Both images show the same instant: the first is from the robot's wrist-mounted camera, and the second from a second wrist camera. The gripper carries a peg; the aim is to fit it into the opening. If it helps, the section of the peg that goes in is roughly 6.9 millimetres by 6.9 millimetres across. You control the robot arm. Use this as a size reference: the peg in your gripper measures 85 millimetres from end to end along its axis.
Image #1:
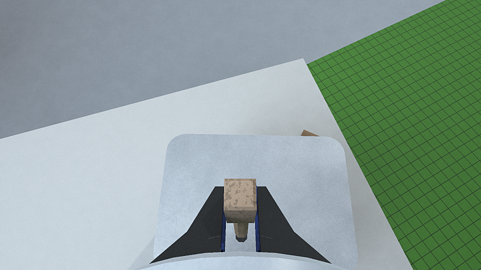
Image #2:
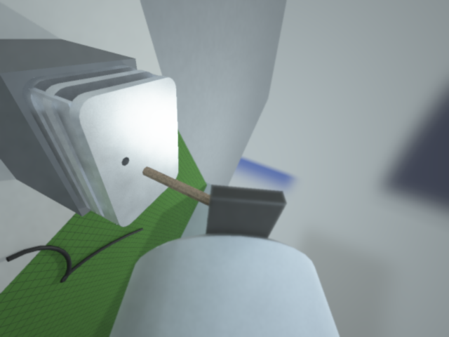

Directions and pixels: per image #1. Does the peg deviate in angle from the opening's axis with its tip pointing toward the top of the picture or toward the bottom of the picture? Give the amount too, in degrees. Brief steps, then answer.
Tip at (241, 231)
50 mm back along its center line: (240, 214)
If it were straight, that would be at (241, 210)
The difference has a component of 4.1 px toward the bottom of the picture
At about 2.38 px/mm, that's 4.1 / 2.38 = 1.7 mm
Its rear end leans asin(1.7 / 50) = 2° that way, so its tip points toward the top of the picture
=> 2 degrees up

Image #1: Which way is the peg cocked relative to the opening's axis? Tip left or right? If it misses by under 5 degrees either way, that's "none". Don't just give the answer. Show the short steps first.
Tip at (241, 231)
50 mm back along its center line: (240, 214)
If it were straight, that would be at (241, 210)
The difference has a component of 0.8 px left
At about 2.38 px/mm, that's 0.8 / 2.38 = 0.3 mm
Its rear end leans asin(0.3 / 50) = 0° that way
=> none

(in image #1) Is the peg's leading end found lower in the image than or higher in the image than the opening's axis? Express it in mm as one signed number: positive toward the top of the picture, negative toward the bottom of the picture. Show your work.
Tip at (241, 231), opening at (241, 236)
Gap along the axis ≈ 20.7 mm
Pushed straight in, it lands at (241, 237)
Its miss has a component of 1.0 px toward the bottom of the picture
Scale that way ≈ 1.68 px/mm
Offset = 1.0 / 1.68 = 0.6 mm
=> -0.6
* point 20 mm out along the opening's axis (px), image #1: (241, 230)
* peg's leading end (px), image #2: (146, 170)
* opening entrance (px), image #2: (125, 161)
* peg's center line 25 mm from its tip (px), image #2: (172, 183)
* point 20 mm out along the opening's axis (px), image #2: (145, 170)
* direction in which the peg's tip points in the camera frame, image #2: [-0.90, -0.36, 0.26]
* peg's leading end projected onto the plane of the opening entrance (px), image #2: (124, 161)

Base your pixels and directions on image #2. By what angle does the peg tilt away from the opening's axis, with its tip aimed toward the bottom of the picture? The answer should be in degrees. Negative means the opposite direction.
-1
